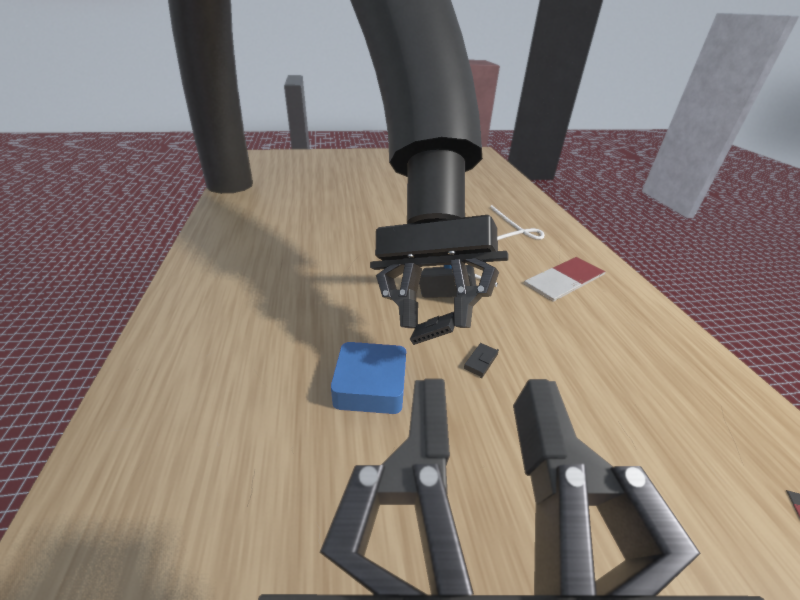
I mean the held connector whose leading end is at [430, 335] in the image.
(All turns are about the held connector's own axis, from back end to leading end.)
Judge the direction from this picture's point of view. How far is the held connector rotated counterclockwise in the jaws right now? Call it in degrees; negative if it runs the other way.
+20
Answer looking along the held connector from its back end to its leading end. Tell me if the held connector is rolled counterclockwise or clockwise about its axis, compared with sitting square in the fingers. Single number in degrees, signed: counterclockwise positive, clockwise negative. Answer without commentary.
-20
